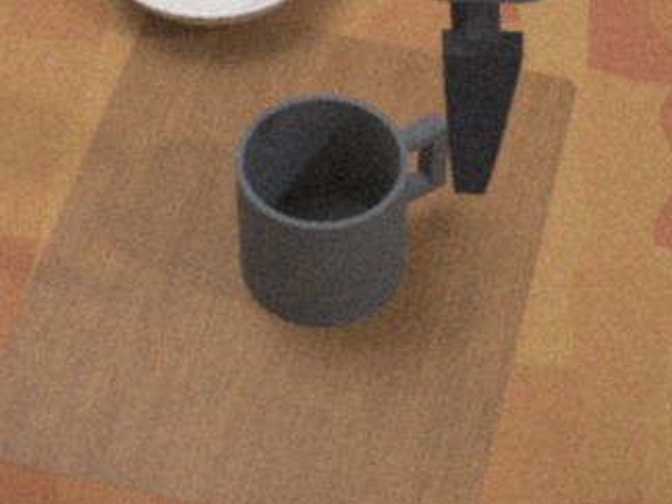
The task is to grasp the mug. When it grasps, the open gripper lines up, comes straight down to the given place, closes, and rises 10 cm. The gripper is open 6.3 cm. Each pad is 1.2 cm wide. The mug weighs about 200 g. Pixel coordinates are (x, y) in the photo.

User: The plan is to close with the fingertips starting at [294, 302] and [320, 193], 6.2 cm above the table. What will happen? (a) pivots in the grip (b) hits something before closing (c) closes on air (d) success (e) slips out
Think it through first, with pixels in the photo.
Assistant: Way in: clear.
The fingers overlap it by 1.5 cm from their tips.
Width at the pads: 0.3 cm
Once gripped, the pads press on it head-on.
Weight: about 200 g
Center of mass: [332, 214], 4.3 cm horizontally from the middle of where it's gripped
The pads can hold that.
Answer: d
